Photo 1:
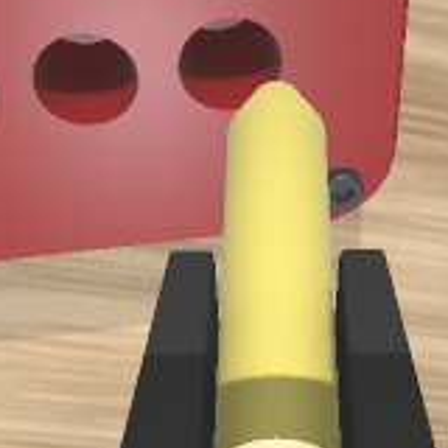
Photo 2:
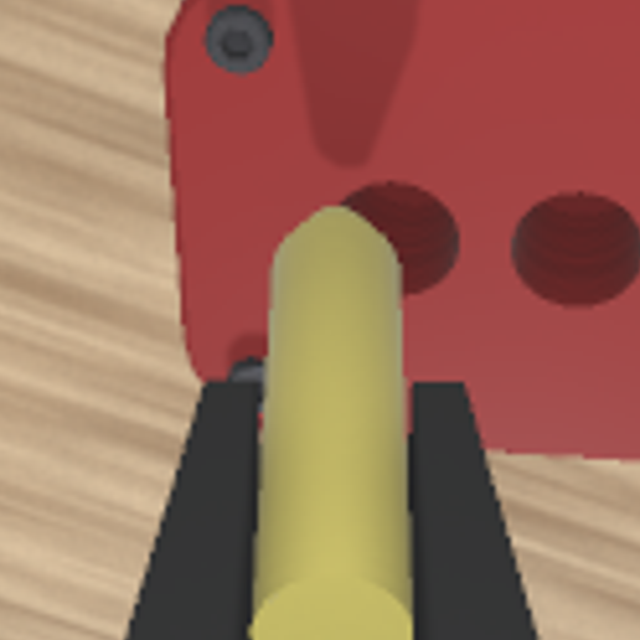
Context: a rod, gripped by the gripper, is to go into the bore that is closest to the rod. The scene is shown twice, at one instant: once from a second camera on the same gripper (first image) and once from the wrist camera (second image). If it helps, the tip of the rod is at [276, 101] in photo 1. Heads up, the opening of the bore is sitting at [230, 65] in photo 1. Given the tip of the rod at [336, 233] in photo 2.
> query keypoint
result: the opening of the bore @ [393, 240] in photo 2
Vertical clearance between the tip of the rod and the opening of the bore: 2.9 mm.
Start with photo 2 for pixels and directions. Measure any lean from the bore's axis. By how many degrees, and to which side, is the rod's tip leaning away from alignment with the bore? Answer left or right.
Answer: 7.2 degrees, left

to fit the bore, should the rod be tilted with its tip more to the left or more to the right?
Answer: right
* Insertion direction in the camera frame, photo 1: [-0.11, -0.81, 0.58]
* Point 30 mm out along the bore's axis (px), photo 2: [337, 510]

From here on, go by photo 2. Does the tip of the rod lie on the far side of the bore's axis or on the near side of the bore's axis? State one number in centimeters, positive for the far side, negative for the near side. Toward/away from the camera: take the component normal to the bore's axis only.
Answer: -0.13

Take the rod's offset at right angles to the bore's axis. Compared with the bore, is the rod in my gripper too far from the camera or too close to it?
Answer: It's too close to the camera.
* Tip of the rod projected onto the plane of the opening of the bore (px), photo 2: [341, 211]
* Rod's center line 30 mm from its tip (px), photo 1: [277, 361]
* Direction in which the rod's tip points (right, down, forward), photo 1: [0.01, -0.81, 0.59]
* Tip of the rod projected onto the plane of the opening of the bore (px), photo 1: [272, 81]
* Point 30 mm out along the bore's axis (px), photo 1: [273, 315]

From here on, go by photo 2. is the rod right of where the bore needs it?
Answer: no

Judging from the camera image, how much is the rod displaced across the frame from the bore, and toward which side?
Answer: 4.0 mm toward the left
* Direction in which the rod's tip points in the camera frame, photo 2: [-0.01, -0.62, 0.79]
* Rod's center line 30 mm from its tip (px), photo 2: [333, 514]
